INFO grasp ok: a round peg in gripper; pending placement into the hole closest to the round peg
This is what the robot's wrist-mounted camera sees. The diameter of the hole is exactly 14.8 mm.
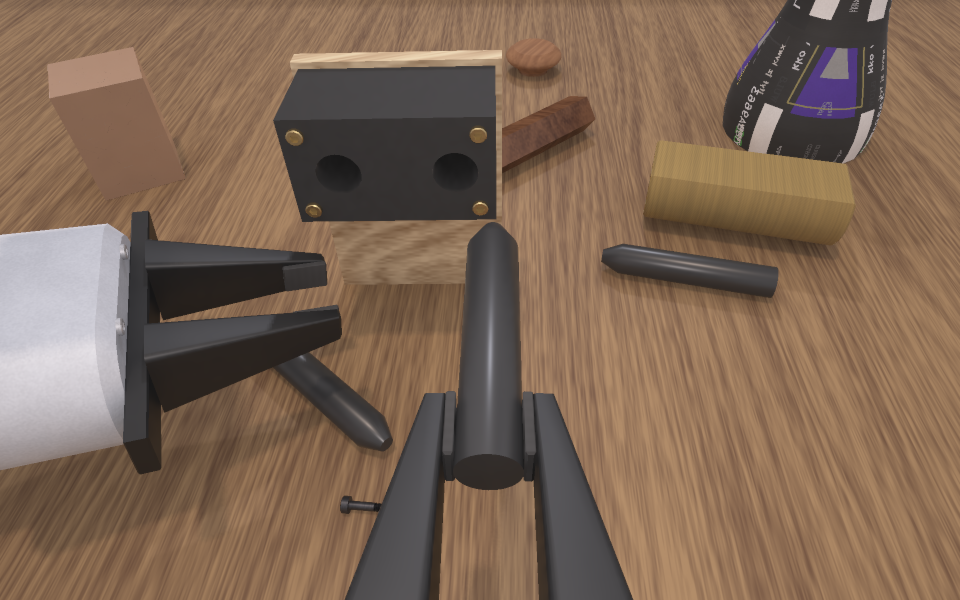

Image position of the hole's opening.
(455, 172)

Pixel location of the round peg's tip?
(493, 230)

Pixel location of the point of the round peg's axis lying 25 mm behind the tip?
(491, 293)

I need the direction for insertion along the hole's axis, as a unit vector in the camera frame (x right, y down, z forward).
[0.01, -0.71, 0.70]

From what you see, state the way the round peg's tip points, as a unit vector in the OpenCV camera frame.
[0.03, -0.71, 0.70]

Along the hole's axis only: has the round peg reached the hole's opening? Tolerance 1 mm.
no

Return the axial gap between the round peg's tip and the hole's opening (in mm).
36

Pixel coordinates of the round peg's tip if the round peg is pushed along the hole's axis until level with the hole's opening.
(492, 159)

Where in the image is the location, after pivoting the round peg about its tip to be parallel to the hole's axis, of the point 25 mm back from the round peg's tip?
(493, 293)

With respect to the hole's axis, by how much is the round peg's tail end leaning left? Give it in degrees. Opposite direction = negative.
1

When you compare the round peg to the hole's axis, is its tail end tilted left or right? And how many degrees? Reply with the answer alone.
1° left

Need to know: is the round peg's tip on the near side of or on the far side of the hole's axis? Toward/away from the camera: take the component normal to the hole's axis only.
near side

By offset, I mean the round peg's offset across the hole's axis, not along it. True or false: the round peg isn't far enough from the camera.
True

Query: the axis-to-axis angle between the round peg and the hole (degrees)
1
